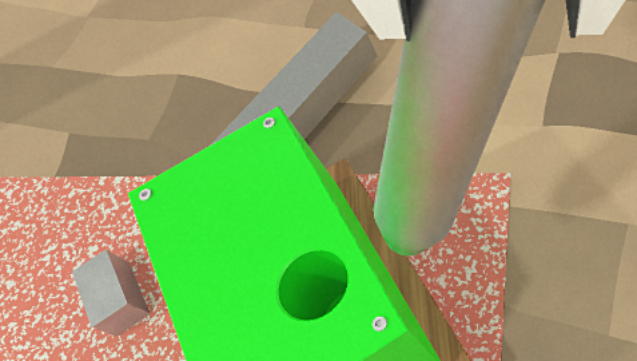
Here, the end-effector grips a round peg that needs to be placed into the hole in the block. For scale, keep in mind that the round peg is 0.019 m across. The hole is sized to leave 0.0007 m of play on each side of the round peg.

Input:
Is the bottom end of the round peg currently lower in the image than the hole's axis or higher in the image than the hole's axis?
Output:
Higher

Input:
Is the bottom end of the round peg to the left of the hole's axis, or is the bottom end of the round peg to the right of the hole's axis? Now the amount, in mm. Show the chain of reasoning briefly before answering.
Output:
Tip at [408, 233], hole at [312, 283]
Gap along the axis ≈ 22.7 mm
Pushed straight in, it lands at [427, 265]
Its miss has a component of 114.6 px right
Scale that way ≈ 3.44 px/mm
Offset = 114.6 / 3.44 = 33.3 mm
Answer: Right, 33.3 mm

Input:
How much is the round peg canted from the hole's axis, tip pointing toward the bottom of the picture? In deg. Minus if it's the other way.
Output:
4

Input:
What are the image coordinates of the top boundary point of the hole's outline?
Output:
[317, 249]

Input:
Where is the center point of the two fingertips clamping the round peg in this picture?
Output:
[490, 15]

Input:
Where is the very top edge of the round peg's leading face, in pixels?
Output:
[409, 211]

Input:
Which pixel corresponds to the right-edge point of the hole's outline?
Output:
[347, 281]

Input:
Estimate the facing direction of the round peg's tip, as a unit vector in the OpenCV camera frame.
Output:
[-0.23, 0.55, 0.80]

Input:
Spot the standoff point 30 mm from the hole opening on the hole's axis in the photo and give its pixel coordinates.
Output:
[265, 242]

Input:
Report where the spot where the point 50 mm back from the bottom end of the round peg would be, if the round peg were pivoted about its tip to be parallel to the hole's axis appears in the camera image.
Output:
[339, 122]
